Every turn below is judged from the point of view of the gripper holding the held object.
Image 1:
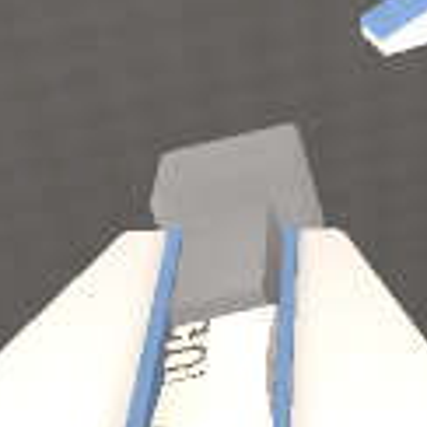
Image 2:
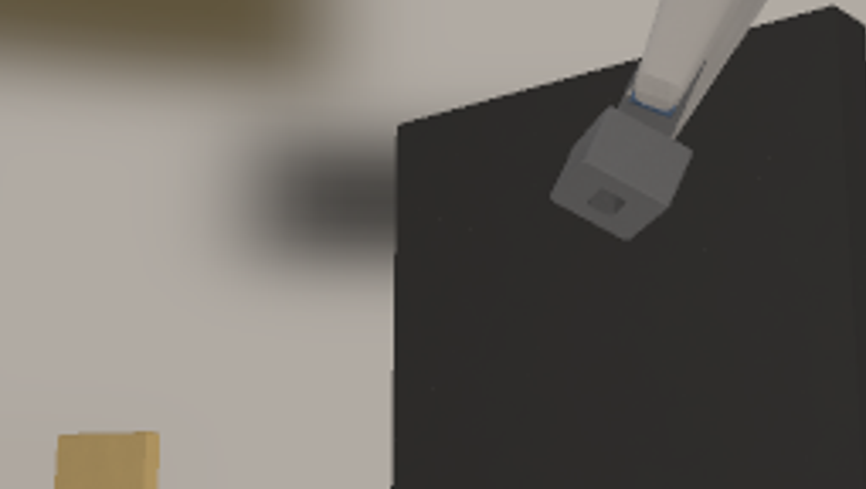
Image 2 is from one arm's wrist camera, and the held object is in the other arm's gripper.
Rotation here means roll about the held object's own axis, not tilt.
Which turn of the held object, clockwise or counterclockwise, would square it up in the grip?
Clockwise
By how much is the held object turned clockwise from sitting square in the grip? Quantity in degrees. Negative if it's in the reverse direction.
-14
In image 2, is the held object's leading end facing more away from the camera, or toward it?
Toward
